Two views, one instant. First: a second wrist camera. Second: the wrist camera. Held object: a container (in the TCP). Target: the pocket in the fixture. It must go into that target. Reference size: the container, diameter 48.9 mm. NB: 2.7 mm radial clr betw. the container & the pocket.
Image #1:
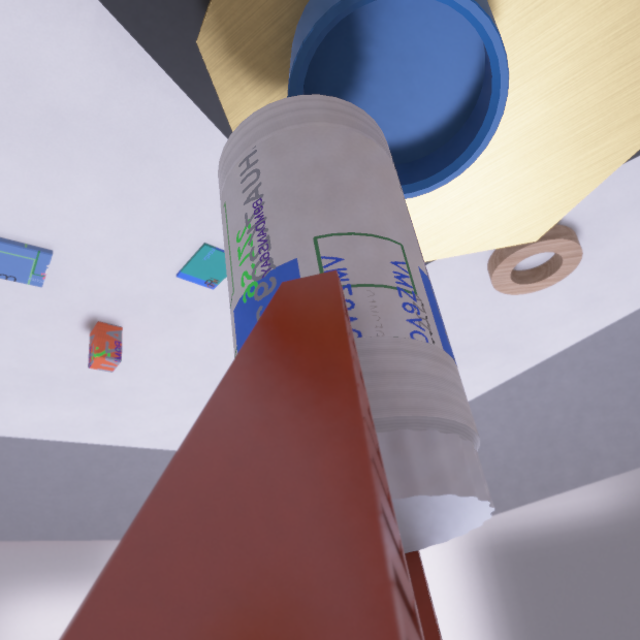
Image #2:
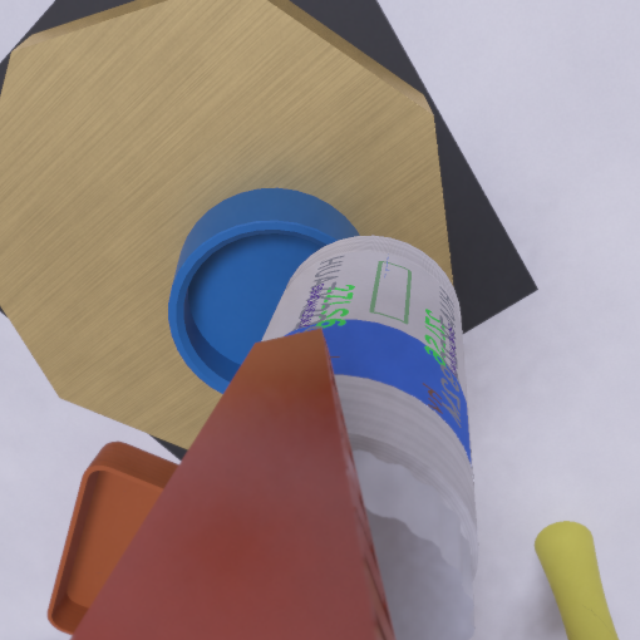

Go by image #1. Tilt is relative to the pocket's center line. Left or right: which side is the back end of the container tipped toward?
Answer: Right
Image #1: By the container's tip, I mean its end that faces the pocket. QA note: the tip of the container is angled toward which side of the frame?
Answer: Left
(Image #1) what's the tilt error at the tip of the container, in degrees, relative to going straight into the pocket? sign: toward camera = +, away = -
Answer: +8°
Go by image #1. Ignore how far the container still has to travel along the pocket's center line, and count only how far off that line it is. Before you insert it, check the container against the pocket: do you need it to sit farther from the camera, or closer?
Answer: Closer
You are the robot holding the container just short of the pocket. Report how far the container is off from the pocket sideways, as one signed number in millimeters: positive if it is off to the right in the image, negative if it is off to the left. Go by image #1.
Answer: -26.9 mm
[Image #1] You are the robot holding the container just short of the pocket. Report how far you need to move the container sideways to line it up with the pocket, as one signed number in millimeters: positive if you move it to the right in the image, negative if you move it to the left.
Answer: +26.9 mm
